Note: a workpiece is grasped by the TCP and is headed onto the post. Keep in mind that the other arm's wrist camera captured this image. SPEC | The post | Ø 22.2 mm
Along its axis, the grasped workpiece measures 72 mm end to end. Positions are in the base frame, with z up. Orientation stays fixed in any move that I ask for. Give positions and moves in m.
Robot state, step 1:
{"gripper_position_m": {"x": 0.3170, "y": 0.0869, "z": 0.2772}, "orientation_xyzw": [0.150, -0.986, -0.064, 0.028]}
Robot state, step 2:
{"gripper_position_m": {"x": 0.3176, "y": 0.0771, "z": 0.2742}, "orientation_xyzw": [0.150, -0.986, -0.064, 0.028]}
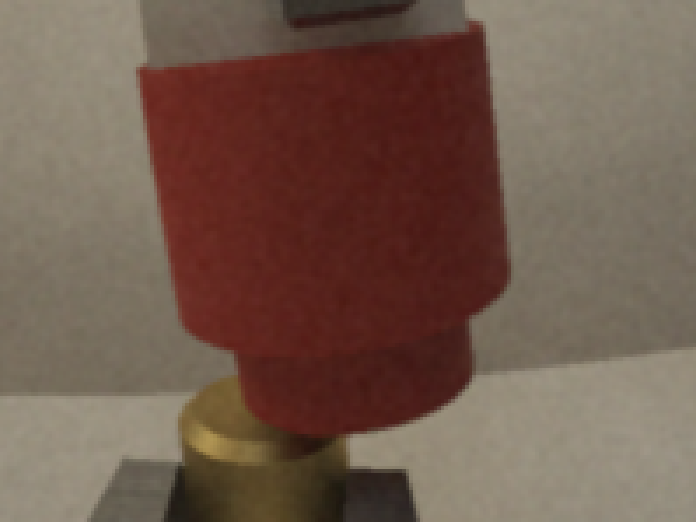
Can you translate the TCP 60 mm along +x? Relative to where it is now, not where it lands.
{"x": 0.0600, "y": 0.0000, "z": 0.0000}
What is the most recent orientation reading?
[0.150, -0.986, -0.064, 0.028]
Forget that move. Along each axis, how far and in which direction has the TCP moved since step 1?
{"x": 0.0006, "y": -0.0098, "z": -0.0030}
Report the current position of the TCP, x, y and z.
{"x": 0.3176, "y": 0.0771, "z": 0.2742}
